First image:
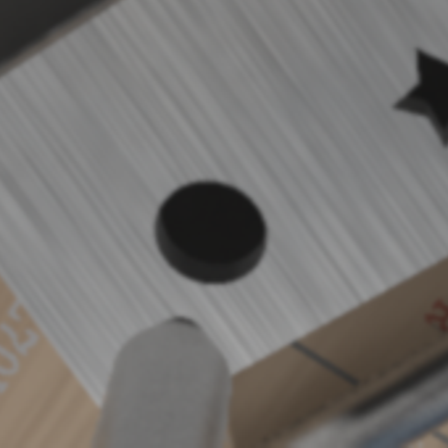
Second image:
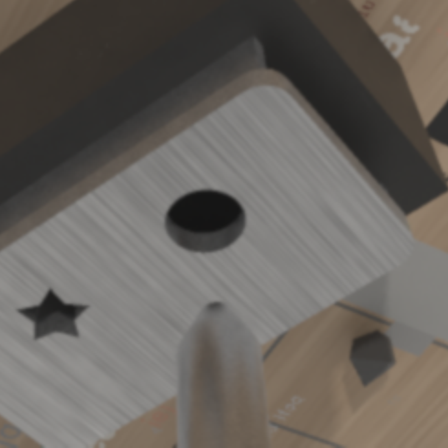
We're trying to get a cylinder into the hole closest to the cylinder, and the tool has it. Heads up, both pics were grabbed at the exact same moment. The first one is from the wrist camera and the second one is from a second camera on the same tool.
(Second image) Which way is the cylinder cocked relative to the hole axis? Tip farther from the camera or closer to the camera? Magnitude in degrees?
0.0°

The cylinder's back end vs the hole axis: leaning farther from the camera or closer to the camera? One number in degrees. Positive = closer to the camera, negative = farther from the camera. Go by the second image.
0.0

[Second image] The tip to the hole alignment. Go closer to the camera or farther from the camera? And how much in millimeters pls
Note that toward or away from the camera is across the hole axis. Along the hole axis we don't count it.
0.6 mm farther
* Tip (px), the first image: [181, 338]
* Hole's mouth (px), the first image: [210, 233]
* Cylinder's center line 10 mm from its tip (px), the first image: [170, 388]
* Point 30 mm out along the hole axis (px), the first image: [184, 359]
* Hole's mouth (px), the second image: [205, 221]
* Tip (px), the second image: [216, 314]
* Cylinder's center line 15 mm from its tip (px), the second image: [220, 385]
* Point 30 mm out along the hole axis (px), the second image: [211, 341]
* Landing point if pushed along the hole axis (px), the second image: [210, 218]
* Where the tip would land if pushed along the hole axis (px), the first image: [203, 236]

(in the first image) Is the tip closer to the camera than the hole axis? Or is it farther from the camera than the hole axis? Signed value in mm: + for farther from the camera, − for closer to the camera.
0.8

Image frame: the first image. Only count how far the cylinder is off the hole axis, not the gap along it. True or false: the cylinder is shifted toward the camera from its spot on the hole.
False

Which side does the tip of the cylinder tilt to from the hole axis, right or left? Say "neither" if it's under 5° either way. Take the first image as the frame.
neither
